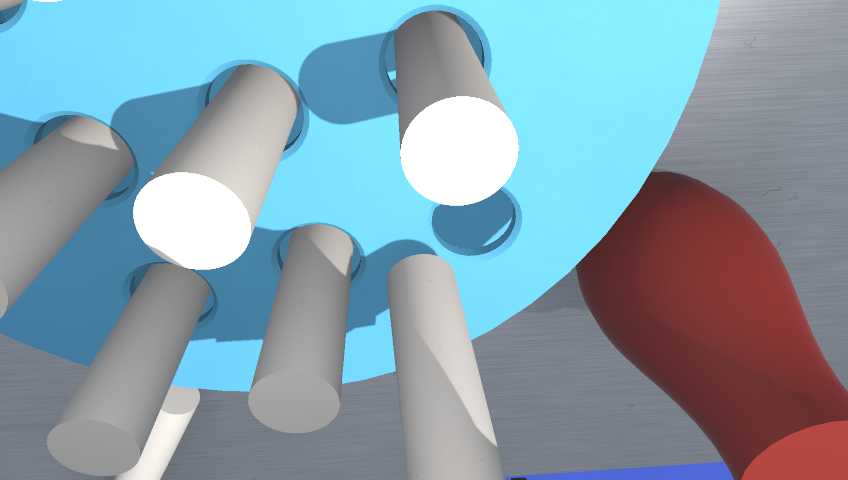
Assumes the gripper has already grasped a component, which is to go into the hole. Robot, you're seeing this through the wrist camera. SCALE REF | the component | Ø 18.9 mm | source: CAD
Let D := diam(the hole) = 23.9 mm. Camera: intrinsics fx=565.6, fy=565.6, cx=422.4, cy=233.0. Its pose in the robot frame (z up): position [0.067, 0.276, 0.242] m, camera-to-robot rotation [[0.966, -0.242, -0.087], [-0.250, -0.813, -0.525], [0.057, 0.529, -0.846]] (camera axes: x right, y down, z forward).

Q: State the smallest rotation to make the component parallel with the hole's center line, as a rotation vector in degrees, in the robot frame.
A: [-6, -2, 0]

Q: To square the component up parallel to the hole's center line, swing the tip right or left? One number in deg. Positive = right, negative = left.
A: 3

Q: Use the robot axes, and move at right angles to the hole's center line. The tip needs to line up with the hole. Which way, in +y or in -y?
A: +y

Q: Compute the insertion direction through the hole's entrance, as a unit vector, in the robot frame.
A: [0.00, 0.00, -1.00]

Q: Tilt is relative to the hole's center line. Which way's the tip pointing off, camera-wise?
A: Toward the camera.

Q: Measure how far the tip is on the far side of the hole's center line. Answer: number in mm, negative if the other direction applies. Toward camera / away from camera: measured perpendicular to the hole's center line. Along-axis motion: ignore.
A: 9.9

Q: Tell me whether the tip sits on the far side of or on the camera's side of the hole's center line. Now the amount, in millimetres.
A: 9.9 mm to the far side

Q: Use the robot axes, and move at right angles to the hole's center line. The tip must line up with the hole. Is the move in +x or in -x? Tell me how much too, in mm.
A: 18.2 mm +x

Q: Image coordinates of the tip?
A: (420, 280)

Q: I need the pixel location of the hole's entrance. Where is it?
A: (474, 223)

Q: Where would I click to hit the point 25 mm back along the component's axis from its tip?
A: (432, 349)

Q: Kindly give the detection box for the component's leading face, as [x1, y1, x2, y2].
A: [386, 254, 454, 304]

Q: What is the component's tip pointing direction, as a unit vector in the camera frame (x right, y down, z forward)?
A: [-0.12, -0.60, 0.79]

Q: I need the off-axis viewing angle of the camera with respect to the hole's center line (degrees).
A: 32

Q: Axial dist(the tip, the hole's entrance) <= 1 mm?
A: No

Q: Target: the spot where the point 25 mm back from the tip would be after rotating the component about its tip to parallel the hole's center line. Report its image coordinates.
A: (426, 342)

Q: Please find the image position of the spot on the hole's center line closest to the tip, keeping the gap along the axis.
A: (478, 240)

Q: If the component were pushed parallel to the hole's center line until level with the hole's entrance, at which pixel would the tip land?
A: (419, 262)
